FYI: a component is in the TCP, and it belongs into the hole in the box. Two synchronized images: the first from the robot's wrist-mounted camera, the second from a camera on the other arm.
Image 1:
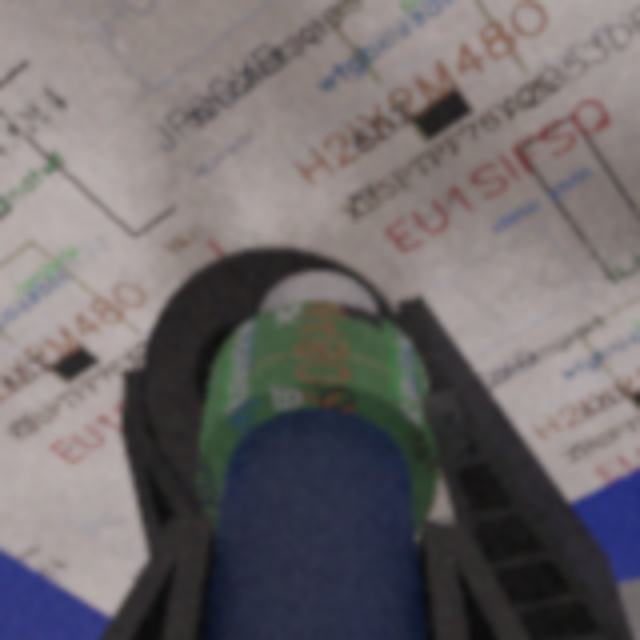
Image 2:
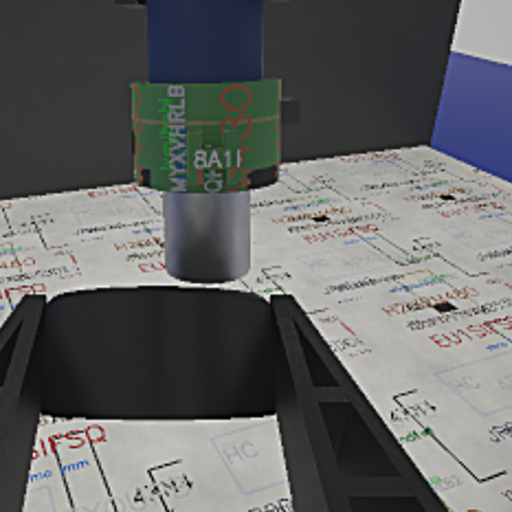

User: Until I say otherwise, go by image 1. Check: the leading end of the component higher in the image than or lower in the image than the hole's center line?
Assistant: Higher
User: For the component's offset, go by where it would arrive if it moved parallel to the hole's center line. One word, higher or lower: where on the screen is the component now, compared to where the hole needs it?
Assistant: higher
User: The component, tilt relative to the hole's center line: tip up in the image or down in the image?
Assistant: Up
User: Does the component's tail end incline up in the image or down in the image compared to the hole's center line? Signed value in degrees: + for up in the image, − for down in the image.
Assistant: -28
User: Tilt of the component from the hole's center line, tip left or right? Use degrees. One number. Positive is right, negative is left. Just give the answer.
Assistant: -5
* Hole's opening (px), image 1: (253, 377)
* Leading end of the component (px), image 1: (319, 323)
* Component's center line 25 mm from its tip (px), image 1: (318, 411)
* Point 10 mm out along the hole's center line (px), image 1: (242, 381)
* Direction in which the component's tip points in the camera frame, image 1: [0.03, -0.55, 0.83]
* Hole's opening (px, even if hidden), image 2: (144, 301)
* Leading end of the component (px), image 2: (207, 269)
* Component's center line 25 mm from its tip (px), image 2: (206, 159)
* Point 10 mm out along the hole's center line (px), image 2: (144, 255)
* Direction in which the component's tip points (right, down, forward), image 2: [0.03, 0.97, 0.22]
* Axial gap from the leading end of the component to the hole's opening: 7.9 mm
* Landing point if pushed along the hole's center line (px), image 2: (208, 304)
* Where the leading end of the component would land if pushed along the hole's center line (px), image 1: (324, 322)
